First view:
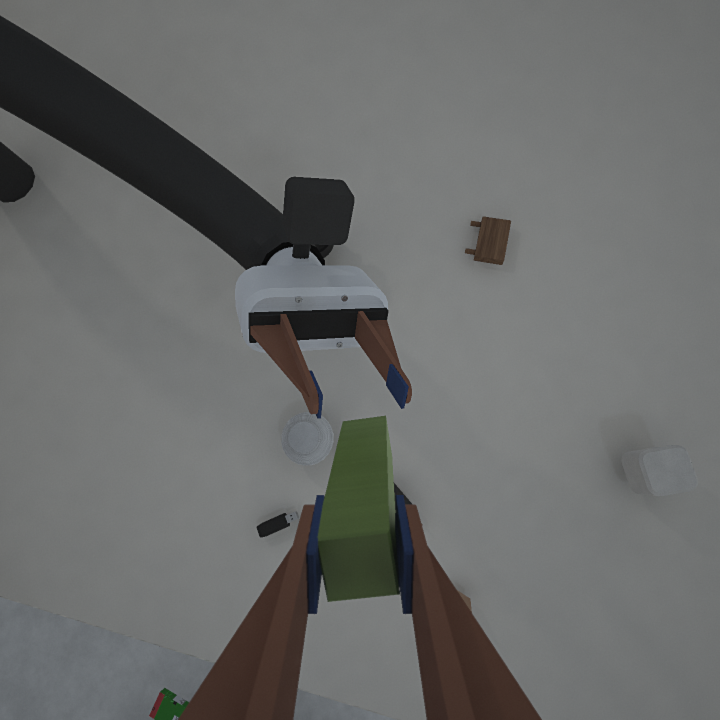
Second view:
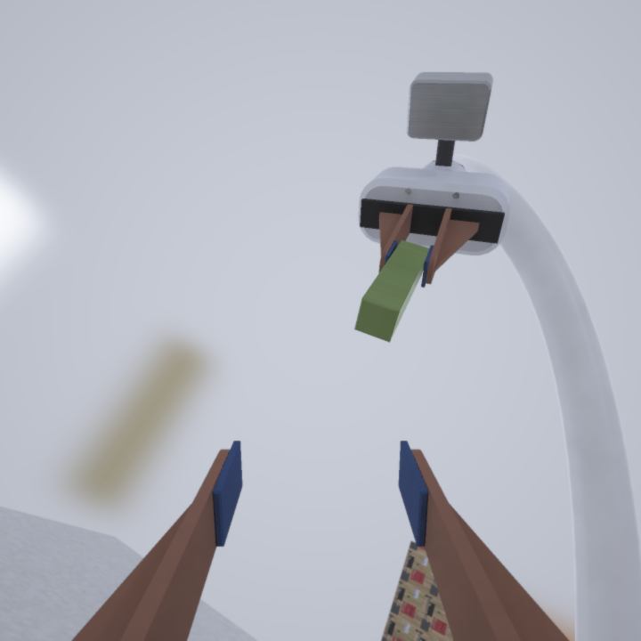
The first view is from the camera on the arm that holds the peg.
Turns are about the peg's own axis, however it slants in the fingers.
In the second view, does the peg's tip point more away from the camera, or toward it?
Toward
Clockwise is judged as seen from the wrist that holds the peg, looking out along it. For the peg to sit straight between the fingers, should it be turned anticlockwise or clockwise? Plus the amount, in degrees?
Clockwise, 9°
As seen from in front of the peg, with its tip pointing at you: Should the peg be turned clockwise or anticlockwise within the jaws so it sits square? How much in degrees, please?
Anticlockwise, 9°
